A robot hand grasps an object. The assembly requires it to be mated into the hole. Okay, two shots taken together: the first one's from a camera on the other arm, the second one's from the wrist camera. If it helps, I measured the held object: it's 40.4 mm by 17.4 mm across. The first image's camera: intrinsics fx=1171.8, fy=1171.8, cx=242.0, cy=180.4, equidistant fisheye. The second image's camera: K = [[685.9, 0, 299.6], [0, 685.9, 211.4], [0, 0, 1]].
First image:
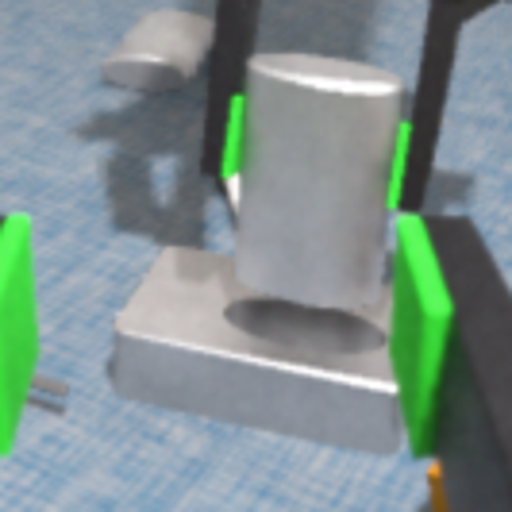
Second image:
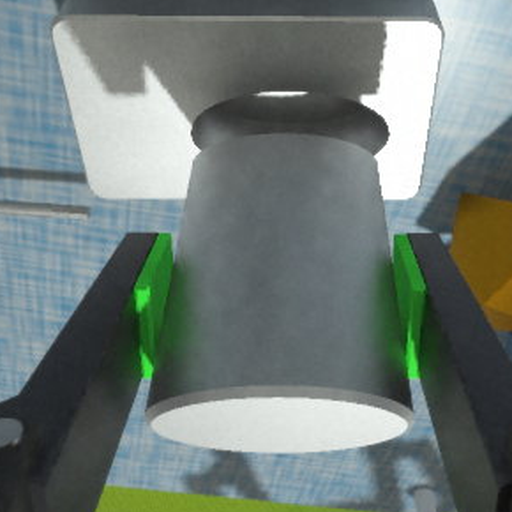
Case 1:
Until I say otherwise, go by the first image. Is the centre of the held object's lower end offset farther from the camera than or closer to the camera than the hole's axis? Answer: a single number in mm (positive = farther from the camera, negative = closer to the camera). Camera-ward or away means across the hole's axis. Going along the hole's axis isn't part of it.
0.5
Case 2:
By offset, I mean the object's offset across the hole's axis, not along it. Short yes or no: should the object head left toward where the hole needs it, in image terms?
No
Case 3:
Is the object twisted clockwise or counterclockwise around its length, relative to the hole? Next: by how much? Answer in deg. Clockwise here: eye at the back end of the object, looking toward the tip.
0.0 deg
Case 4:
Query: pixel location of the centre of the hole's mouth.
(304, 325)
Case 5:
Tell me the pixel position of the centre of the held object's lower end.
(305, 289)
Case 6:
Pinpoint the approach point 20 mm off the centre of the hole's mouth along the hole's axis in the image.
(311, 263)
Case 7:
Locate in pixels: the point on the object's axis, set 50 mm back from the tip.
(321, 122)
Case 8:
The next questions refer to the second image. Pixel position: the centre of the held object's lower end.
(285, 163)
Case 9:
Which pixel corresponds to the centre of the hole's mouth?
(290, 134)
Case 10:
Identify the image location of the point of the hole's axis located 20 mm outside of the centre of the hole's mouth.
(289, 189)
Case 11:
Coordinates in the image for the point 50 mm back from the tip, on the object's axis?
(281, 347)
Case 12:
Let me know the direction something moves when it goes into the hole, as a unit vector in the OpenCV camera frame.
[0.00, -0.66, 0.76]
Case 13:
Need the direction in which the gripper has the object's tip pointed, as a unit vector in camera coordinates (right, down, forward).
[0.00, -0.66, 0.75]
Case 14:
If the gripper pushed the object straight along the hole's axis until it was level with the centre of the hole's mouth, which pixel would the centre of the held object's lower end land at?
(286, 133)
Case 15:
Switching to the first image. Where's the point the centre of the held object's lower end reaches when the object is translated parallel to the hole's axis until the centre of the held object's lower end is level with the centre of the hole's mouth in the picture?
(301, 323)
